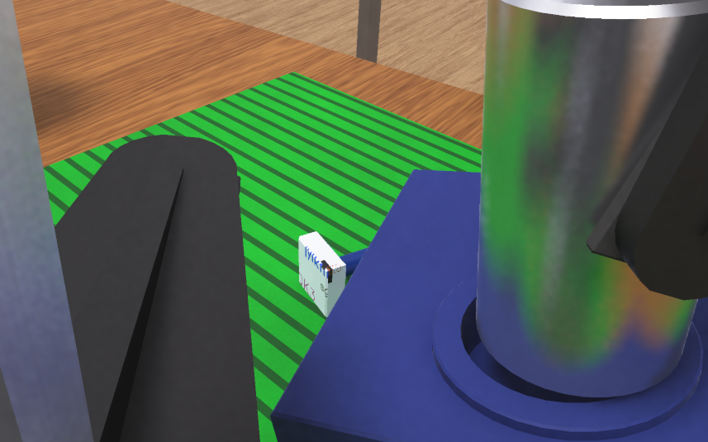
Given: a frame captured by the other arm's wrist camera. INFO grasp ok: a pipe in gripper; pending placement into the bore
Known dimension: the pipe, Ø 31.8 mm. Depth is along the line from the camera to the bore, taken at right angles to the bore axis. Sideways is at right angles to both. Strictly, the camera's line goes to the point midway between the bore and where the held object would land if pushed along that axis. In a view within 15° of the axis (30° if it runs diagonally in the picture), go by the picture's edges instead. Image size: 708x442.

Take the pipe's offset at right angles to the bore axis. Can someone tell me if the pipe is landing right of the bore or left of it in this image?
It's landing right of it.
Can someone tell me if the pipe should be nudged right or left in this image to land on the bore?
It should be nudged left.
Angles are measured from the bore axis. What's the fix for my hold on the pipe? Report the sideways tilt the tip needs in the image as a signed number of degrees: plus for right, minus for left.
3°
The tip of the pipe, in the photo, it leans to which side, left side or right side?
left
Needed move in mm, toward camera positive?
-1 mm
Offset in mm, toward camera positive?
1 mm
